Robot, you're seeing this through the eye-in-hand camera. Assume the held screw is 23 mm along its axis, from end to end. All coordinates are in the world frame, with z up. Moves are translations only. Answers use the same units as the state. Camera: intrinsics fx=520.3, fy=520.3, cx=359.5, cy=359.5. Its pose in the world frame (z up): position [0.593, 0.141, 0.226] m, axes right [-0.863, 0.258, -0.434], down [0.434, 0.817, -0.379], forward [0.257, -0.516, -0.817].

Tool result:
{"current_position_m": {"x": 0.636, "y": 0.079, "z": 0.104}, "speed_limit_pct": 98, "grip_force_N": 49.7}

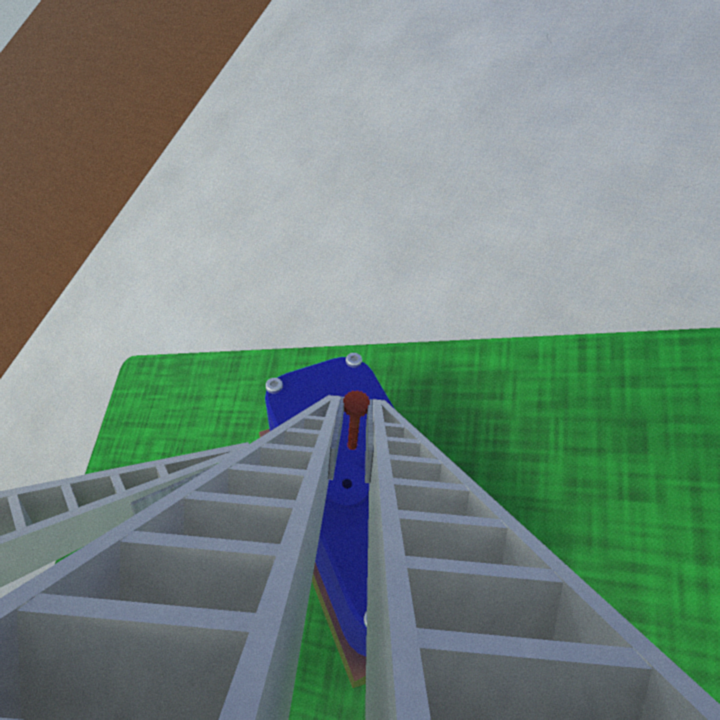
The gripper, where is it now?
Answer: {"x": 0.636, "y": 0.079, "z": 0.104}

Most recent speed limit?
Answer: 98%
